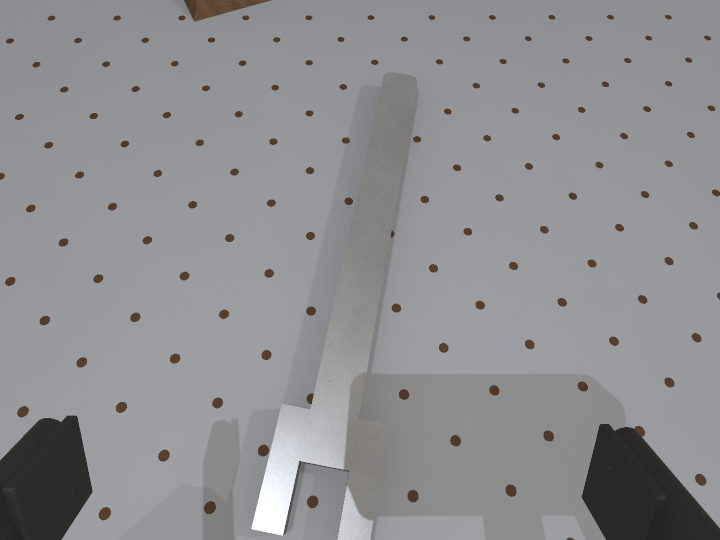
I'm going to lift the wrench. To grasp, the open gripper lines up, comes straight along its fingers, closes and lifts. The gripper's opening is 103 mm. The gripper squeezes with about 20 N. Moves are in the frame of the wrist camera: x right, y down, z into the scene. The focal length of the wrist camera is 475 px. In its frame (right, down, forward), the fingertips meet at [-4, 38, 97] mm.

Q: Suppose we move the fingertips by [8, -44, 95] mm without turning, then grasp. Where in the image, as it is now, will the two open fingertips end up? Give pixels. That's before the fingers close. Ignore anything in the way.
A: [241, 253] and [496, 260]

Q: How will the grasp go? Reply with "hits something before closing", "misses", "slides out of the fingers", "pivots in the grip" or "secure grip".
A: secure grip
